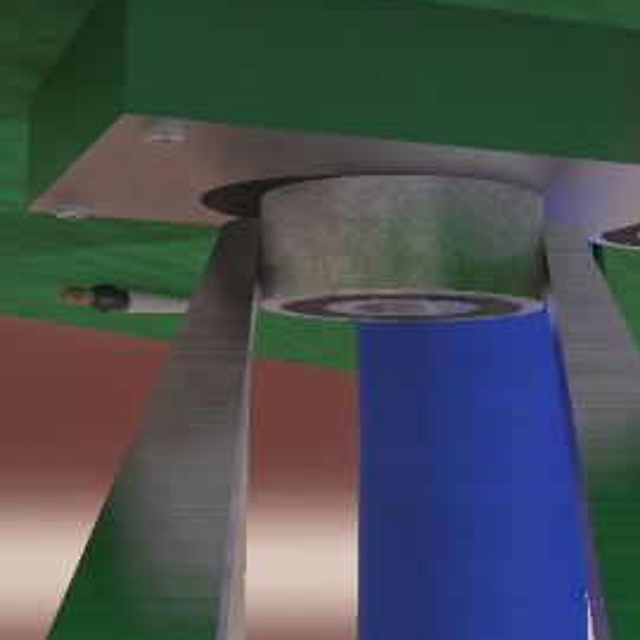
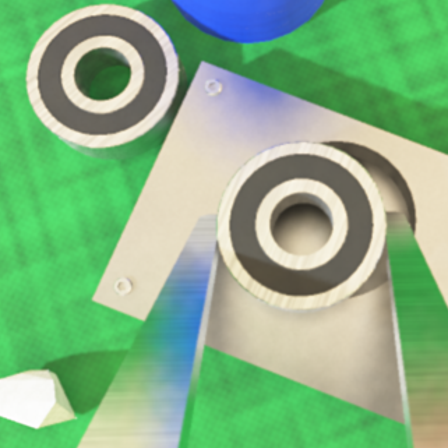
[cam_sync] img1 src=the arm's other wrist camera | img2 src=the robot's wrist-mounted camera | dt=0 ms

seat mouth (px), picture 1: (341, 203)
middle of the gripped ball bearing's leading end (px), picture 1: (401, 202)
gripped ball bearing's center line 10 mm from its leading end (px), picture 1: (401, 275)
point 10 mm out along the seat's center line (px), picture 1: (341, 275)
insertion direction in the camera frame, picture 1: [0.01, -0.99, 0.12]
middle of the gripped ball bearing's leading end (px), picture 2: (303, 232)
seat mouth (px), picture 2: (337, 218)
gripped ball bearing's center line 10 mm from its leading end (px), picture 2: (302, 226)
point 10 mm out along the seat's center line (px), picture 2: (337, 211)
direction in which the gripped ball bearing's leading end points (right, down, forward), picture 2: [-0.05, 0.23, 0.97]
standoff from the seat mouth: 0.4 mm
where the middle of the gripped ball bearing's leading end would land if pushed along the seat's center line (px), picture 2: (303, 232)
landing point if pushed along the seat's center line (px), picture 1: (401, 199)

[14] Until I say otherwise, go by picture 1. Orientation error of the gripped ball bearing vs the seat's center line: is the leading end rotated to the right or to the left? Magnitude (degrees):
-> 0°

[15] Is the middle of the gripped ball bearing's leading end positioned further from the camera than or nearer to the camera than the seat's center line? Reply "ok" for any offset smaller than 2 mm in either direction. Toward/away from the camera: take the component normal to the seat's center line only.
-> nearer

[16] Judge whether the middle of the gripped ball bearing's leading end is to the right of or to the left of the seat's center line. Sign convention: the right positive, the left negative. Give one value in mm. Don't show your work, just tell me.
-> 8.2

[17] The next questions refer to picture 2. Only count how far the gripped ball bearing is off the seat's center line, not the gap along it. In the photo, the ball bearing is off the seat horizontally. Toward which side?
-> The left side
